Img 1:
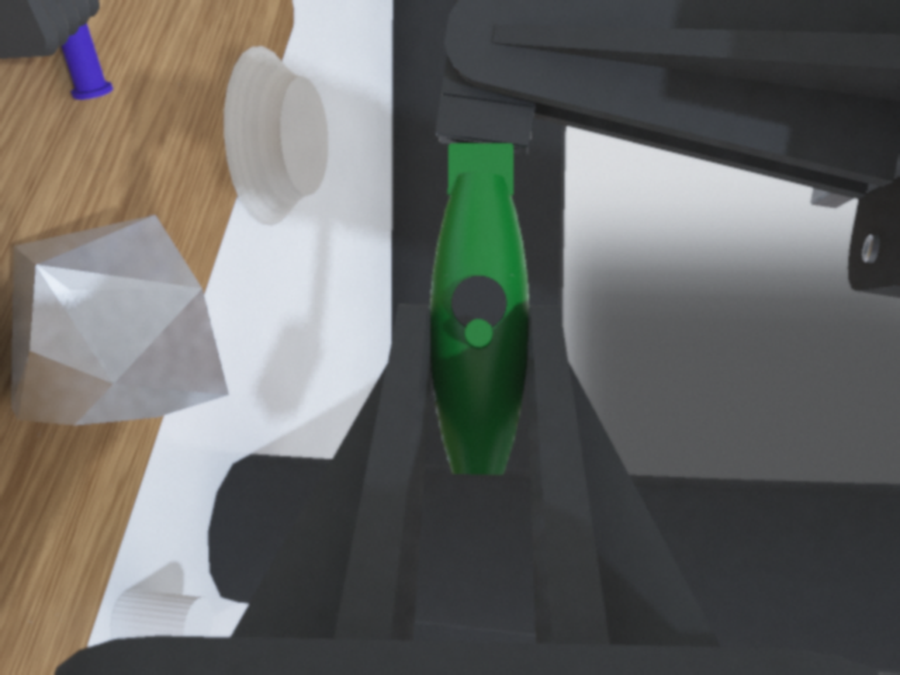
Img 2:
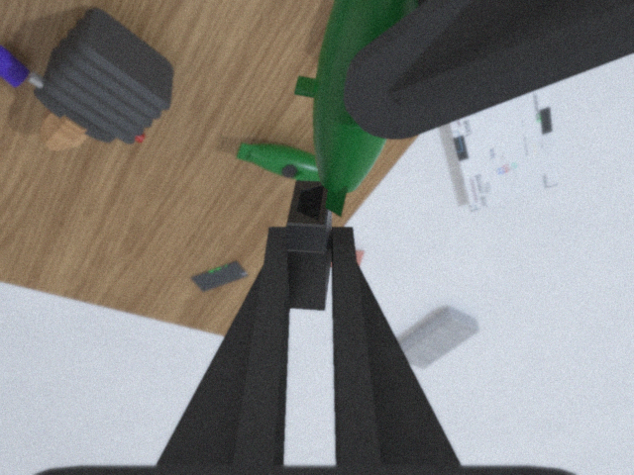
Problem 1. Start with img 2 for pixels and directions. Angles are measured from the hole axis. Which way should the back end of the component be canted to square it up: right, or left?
It should be canted left.
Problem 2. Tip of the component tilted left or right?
Left
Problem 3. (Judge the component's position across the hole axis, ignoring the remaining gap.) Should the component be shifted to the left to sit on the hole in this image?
Yes
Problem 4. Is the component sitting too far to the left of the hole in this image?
No
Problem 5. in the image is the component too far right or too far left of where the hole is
too far right
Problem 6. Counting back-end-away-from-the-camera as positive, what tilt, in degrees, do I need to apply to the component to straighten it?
9 degrees
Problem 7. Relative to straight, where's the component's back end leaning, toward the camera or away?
It's leaning toward the camera.
